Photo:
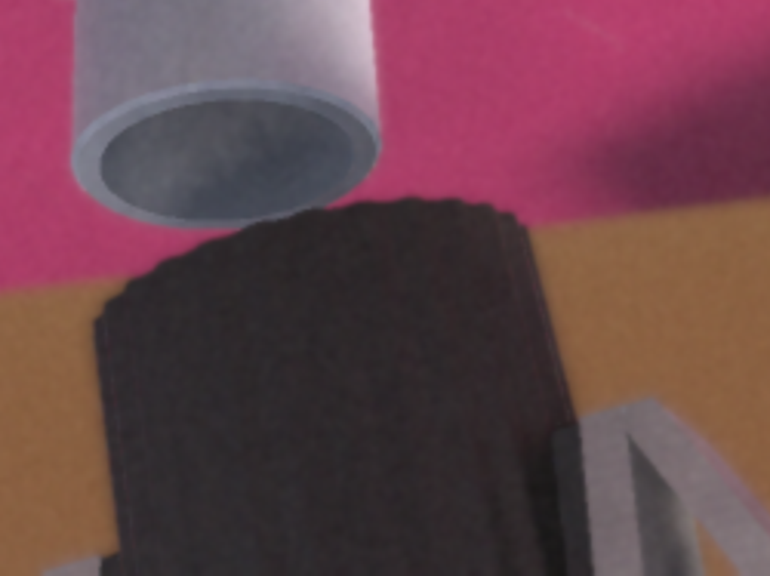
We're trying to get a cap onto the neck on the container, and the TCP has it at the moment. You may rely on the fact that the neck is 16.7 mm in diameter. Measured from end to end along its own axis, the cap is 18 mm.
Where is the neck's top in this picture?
[227, 163]
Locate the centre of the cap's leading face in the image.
[314, 289]
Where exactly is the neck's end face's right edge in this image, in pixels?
[381, 152]
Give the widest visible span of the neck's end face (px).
311 px
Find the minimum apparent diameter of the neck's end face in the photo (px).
146 px
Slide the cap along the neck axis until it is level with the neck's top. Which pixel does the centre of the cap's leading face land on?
[306, 150]
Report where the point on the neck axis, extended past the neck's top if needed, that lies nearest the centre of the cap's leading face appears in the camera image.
[232, 302]
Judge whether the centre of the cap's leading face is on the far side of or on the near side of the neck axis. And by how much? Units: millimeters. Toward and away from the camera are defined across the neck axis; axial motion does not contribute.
Near side, 0.8 mm
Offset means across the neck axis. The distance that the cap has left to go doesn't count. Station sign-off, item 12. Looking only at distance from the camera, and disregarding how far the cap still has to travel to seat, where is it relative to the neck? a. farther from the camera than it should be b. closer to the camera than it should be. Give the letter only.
b
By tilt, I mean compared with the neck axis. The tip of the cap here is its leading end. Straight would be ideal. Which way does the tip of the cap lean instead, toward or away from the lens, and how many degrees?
Toward the lens, 5.4°
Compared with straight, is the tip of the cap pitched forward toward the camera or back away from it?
The tip is pitched forward toward the camera.
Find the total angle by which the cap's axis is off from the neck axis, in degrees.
9.3°
